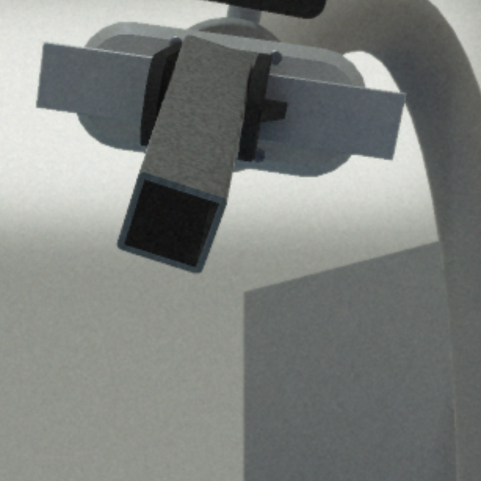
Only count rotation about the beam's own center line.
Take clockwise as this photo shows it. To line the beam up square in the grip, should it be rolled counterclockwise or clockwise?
counterclockwise

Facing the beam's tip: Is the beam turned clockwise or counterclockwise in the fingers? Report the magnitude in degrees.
clockwise, 10°

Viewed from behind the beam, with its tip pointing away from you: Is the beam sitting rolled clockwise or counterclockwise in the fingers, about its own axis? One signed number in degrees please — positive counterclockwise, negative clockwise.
10

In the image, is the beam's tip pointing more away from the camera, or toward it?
toward

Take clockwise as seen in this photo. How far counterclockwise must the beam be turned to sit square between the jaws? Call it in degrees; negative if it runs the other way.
10
